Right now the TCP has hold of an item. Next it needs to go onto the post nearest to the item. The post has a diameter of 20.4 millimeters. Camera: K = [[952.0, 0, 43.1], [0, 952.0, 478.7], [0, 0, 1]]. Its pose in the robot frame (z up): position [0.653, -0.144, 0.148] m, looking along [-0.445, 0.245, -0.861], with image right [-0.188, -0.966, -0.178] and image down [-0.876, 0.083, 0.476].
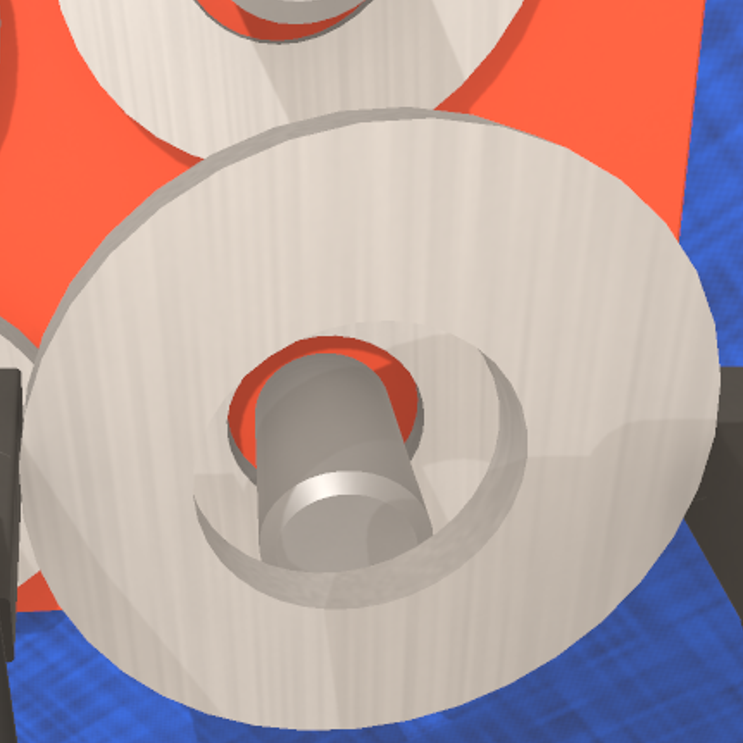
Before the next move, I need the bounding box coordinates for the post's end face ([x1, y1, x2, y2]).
[276, 494, 417, 608]
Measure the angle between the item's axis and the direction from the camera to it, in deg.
31°
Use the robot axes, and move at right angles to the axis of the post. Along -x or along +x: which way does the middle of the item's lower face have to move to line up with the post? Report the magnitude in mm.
-x, 23 mm
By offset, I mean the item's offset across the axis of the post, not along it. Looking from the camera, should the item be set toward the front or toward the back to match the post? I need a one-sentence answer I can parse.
It should be set toward the back.
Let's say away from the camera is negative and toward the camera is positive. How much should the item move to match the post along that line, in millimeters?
-23 mm
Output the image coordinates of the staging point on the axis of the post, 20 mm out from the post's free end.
[364, 659]
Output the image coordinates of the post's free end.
[346, 553]
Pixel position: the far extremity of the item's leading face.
[381, 681]
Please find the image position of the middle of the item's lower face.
[340, 445]
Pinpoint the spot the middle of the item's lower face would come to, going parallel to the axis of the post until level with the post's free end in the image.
[326, 375]
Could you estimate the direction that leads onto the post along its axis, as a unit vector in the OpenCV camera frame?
[0.18, -0.48, 0.86]
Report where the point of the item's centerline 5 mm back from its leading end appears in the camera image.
[354, 470]
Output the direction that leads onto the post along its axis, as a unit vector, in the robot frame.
[0.00, 0.00, -1.00]
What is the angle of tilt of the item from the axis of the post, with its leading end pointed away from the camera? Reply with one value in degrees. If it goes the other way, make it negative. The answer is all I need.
-3
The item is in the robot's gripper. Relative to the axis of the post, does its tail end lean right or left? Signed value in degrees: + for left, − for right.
-9
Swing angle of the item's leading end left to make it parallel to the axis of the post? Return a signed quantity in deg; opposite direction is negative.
-9
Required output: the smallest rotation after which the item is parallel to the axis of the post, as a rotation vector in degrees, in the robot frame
[-9, 2, 0]
